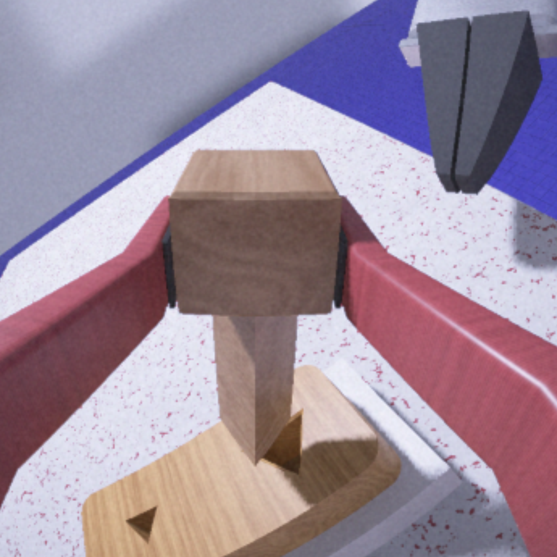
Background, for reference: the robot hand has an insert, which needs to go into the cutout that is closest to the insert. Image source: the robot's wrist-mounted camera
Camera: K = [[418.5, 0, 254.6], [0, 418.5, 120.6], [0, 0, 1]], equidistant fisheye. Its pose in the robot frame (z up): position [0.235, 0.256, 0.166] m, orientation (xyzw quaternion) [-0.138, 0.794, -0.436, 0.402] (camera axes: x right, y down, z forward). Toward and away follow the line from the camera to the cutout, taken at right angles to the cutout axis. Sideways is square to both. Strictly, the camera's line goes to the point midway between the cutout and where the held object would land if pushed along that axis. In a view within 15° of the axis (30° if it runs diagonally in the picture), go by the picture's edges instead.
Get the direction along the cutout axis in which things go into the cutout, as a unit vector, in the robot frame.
[0.00, 0.00, -1.00]
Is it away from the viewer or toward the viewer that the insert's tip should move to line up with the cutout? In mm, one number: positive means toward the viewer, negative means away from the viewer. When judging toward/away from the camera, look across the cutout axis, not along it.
-2.8
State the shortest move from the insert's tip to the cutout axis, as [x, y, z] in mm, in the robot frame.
[2.7, -1.9, 0.0]
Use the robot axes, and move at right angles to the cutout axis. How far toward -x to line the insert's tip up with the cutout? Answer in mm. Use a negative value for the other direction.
-2.7
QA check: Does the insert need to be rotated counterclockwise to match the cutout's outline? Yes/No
Yes
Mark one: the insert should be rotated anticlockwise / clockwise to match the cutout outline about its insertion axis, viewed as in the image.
anticlockwise
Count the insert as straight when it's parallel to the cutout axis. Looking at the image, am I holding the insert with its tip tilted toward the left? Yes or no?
Yes
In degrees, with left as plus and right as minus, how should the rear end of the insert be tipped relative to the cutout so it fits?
+28°
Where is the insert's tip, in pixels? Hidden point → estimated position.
(255, 435)
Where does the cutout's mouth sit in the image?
(280, 445)
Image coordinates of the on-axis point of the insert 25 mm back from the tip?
(255, 380)
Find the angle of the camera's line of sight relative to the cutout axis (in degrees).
37
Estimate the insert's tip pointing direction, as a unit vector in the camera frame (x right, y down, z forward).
[0.00, 0.98, 0.19]
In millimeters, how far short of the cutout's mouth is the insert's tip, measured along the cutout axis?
16.9 mm
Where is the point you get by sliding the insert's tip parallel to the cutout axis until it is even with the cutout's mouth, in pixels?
(283, 453)
